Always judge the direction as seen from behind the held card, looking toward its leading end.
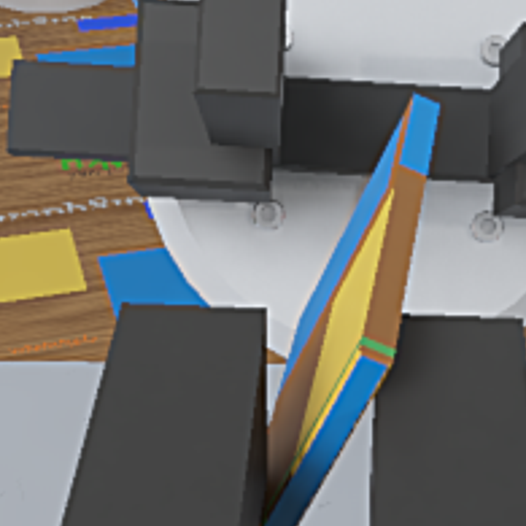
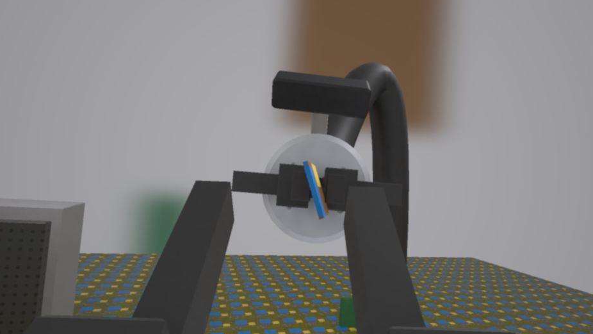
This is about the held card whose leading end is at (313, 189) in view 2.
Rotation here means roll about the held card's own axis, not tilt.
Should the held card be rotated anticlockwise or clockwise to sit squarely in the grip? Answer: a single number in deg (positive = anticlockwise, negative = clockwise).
21
